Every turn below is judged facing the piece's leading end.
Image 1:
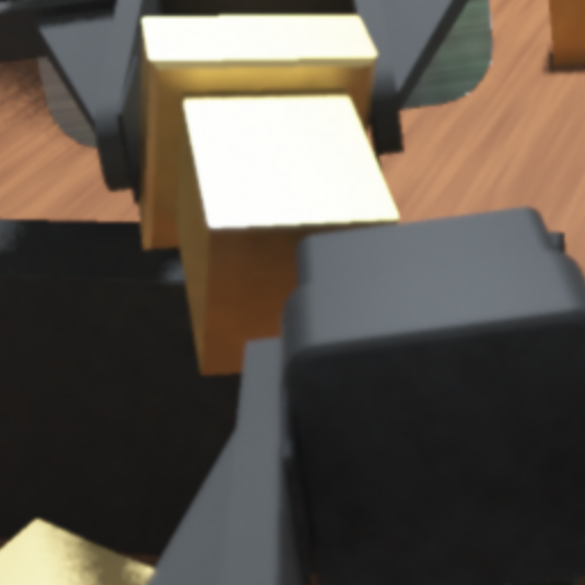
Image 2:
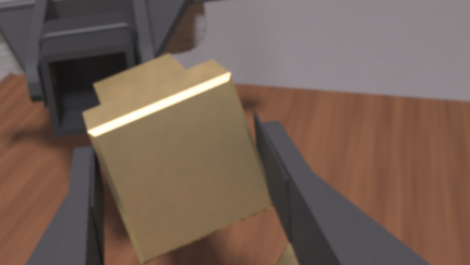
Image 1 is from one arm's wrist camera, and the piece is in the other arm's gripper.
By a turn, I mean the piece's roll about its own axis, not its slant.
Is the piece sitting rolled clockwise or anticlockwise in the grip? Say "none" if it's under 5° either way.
clockwise
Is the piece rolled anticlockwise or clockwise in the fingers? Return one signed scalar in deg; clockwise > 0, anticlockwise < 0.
12
